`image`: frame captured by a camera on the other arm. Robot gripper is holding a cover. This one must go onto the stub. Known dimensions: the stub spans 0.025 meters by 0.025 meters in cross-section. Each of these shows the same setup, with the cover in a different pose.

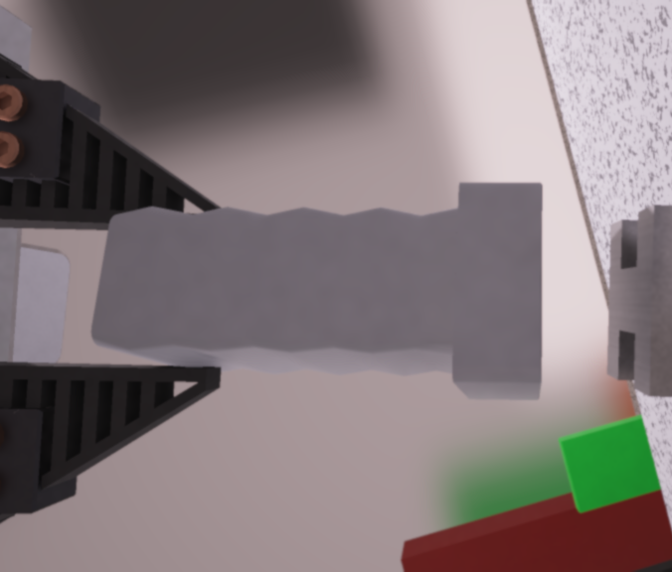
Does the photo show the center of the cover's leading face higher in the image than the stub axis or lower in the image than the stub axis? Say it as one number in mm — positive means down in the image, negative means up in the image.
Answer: 0.5
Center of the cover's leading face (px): (540, 300)
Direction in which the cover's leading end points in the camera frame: [1.00, 0.01, -0.04]

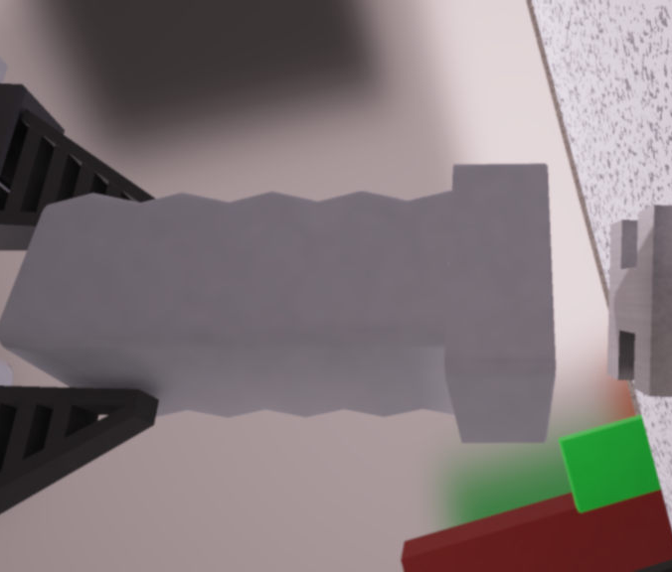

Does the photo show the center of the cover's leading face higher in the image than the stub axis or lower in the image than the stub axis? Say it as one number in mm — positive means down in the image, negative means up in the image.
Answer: 1.9
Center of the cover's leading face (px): (546, 310)
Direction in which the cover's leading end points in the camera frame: [1.00, -0.01, -0.02]

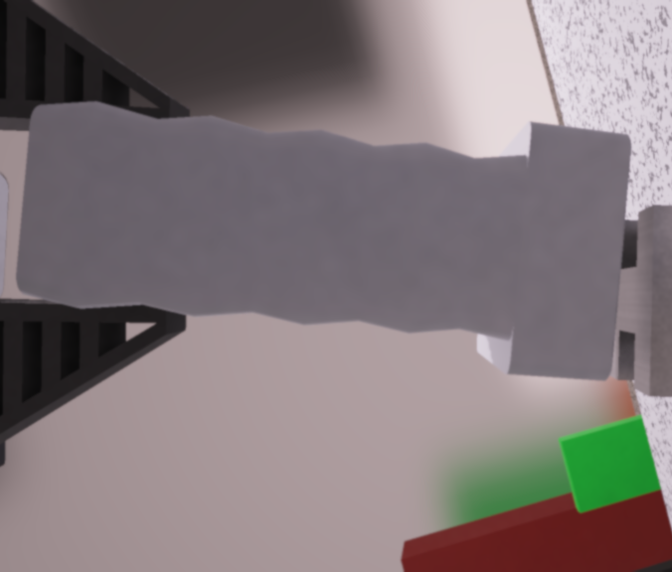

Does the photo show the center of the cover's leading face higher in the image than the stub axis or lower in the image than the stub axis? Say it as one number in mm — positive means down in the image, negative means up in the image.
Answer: -5.6
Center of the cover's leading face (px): (586, 261)
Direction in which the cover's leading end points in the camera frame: [0.98, 0.09, 0.16]

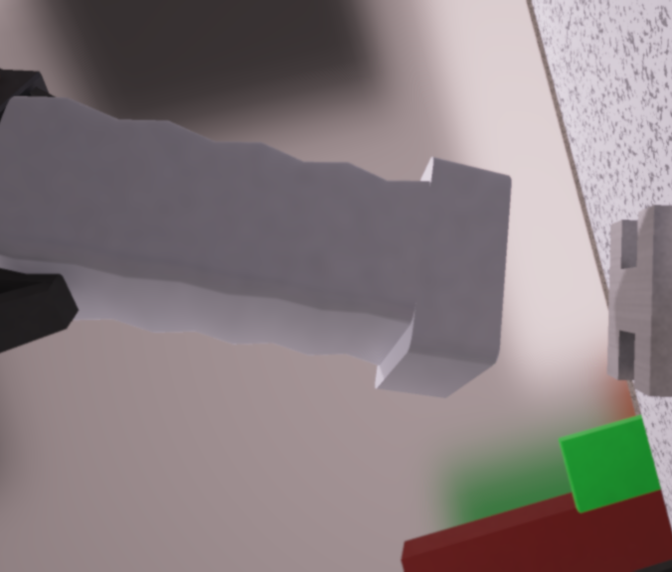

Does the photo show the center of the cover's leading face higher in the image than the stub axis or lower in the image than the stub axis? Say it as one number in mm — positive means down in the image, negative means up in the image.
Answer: -0.3
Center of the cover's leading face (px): (476, 293)
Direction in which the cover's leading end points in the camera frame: [0.94, 0.18, 0.28]

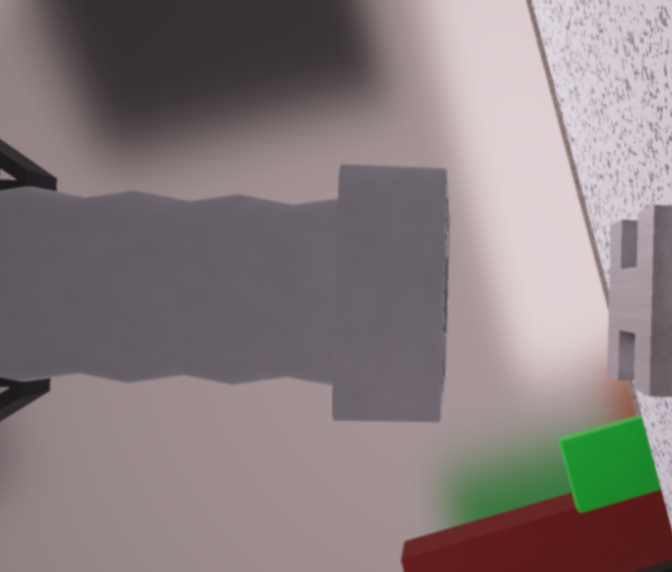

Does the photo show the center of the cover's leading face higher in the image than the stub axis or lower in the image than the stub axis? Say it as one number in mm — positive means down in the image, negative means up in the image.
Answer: 0.0
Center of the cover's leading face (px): (446, 295)
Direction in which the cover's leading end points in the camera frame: [1.00, 0.03, 0.06]

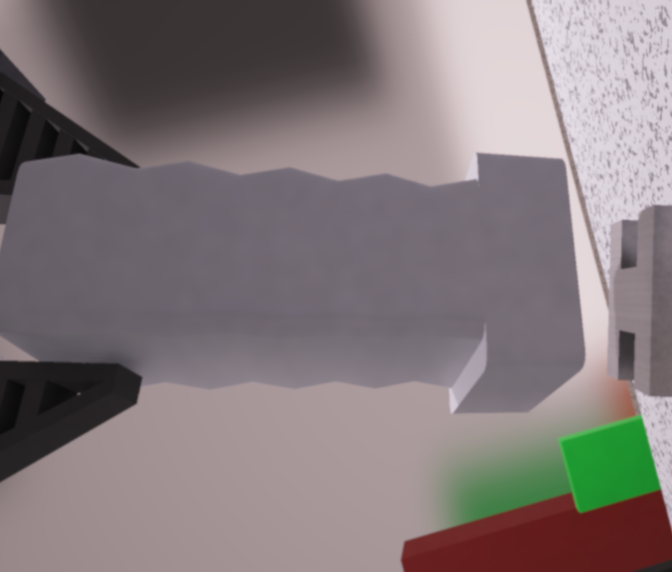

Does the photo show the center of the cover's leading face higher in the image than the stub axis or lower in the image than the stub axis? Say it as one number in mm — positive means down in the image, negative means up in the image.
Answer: -0.5
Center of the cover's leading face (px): (544, 294)
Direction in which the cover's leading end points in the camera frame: [0.98, 0.03, 0.22]

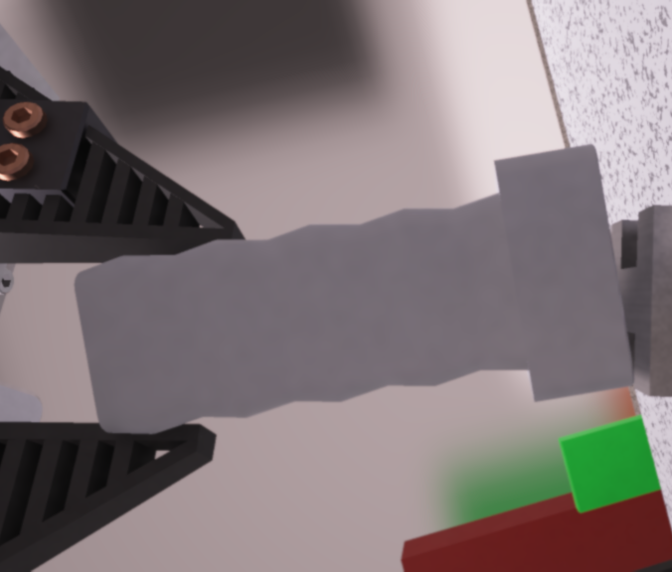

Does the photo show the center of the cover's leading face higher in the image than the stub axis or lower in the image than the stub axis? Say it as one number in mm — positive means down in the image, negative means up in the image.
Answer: -4.9
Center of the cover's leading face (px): (598, 266)
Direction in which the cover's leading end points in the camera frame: [0.99, -0.17, -0.01]

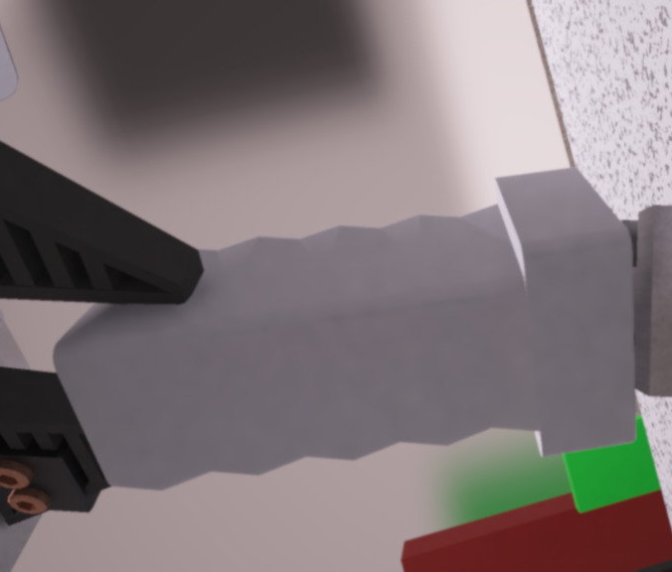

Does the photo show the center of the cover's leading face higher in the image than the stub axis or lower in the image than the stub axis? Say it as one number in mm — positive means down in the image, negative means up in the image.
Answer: -0.5
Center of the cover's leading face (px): (603, 295)
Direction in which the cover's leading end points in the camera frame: [0.99, -0.14, 0.06]
